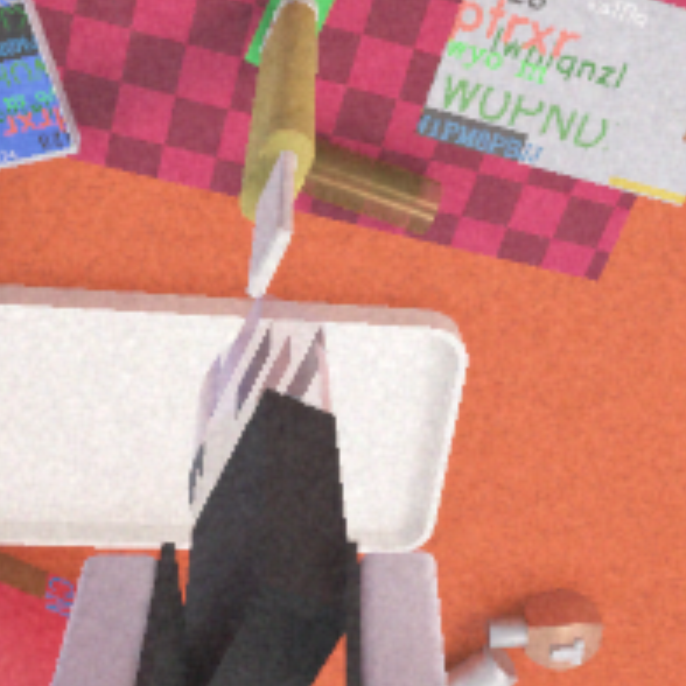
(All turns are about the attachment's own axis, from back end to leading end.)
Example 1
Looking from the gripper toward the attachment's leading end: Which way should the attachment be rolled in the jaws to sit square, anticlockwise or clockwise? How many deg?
Anticlockwise, 27°
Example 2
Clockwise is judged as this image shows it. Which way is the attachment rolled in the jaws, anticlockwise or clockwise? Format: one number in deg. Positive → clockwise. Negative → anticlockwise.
27
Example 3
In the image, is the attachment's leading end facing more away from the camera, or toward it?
Away
